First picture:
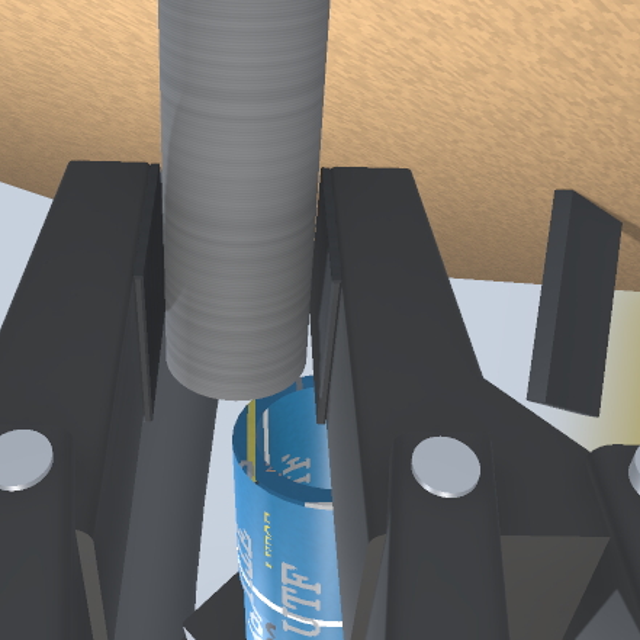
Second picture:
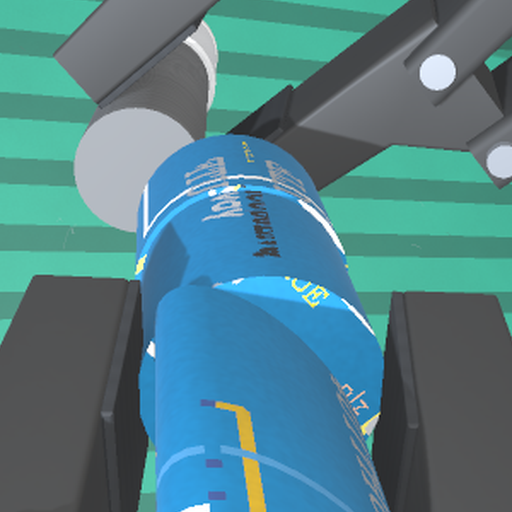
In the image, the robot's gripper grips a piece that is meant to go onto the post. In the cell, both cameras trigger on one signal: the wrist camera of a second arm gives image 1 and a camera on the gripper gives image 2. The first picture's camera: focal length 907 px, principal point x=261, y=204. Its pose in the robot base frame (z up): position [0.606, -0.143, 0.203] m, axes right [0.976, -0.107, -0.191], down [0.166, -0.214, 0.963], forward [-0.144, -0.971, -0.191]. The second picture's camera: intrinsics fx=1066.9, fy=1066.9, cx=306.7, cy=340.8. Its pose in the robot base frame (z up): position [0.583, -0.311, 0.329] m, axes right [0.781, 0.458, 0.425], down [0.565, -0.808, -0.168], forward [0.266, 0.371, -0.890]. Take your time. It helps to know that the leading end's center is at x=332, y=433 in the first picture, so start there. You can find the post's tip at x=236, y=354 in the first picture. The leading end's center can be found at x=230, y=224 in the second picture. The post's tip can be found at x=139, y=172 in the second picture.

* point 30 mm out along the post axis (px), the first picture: x=232, y=533
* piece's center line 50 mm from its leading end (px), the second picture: x=269, y=421
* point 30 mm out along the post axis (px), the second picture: x=118, y=249
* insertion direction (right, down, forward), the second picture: [-0.07, -0.42, 0.91]
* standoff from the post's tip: 6.8 mm
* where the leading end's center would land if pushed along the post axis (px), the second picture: x=230, y=208
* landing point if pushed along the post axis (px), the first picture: x=336, y=388
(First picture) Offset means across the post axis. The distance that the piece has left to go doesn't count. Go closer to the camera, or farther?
Farther.
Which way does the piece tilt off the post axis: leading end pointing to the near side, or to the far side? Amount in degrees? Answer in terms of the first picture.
far side, 2°
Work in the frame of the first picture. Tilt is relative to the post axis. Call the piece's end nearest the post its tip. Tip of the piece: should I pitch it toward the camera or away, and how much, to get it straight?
Toward, 2°
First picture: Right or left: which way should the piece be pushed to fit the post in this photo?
It should be pushed to the left.
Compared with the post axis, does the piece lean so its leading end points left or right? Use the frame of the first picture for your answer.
left
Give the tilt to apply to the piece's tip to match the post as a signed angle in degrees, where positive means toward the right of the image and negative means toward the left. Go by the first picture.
+3°
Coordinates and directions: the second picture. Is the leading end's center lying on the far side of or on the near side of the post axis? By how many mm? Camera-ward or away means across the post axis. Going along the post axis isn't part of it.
far side, 3.4 mm
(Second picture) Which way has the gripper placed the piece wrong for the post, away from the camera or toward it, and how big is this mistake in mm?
Away from the camera, 3.4 mm.
